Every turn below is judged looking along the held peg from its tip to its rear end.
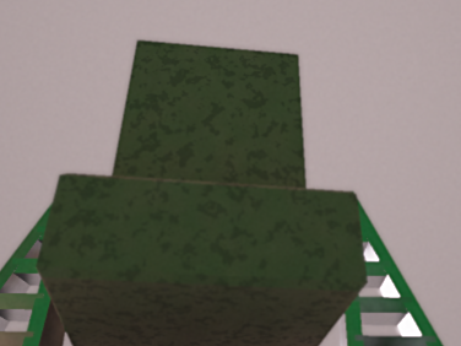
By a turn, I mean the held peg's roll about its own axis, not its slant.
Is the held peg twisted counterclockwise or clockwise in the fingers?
counterclockwise
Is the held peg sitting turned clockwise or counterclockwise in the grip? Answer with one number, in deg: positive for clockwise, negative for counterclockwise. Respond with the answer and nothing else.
-9
